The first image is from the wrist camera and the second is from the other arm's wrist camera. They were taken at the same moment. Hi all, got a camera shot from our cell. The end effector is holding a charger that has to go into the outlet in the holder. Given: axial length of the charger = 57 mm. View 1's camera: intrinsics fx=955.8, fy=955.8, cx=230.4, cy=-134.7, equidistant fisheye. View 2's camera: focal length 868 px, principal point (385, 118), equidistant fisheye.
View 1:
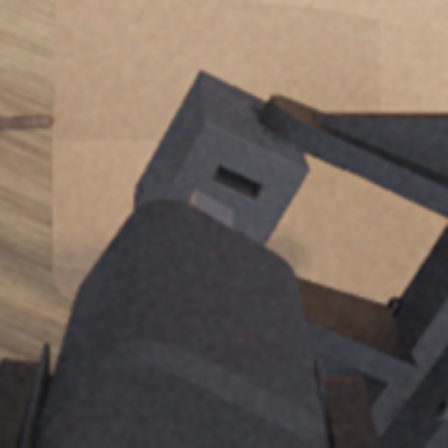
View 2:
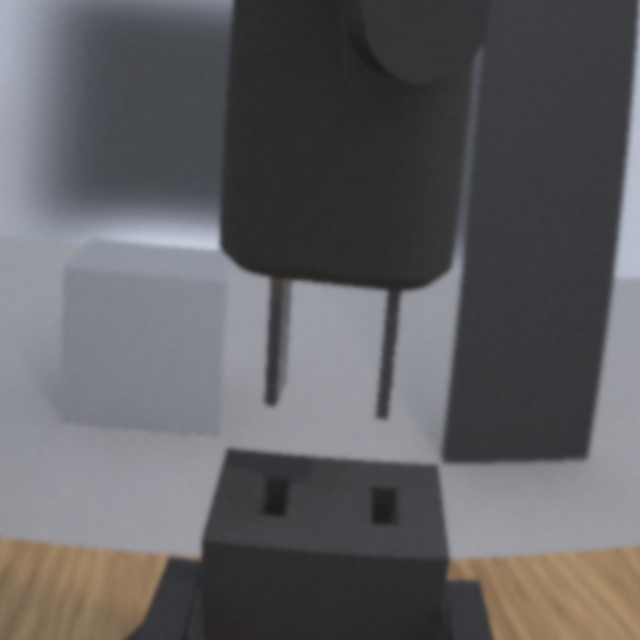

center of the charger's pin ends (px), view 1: (188, 235)
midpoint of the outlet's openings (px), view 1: (218, 215)
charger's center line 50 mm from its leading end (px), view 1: (178, 431)
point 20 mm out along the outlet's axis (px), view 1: (224, 273)
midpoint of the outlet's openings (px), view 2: (329, 499)
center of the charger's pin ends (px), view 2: (329, 402)
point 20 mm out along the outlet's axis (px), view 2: (340, 349)
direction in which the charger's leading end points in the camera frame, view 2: [-0.09, 0.99, 0.15]
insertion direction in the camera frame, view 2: [-0.09, 0.98, 0.19]
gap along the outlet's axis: 10.4 mm
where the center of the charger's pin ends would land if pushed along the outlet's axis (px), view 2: (323, 474)
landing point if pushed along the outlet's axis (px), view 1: (187, 206)
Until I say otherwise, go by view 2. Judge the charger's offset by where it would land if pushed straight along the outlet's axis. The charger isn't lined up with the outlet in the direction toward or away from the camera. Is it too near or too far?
Too far
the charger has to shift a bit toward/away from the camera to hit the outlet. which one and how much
toward, 5.1 mm
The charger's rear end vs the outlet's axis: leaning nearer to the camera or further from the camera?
further
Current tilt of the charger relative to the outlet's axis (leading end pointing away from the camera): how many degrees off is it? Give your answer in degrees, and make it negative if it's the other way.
-2.4
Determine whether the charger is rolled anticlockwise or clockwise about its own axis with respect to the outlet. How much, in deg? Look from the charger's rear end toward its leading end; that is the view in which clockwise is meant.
clockwise, 4.7°
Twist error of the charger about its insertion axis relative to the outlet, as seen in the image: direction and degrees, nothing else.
clockwise 4.7°
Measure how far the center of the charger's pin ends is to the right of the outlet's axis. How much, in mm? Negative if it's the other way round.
-0.9
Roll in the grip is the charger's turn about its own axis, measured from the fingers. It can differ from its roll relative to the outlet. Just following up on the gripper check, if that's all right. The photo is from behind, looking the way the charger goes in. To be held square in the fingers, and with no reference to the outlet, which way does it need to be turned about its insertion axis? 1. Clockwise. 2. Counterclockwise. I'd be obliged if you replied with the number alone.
2
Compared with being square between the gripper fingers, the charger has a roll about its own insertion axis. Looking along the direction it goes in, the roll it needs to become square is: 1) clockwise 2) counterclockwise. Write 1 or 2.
2
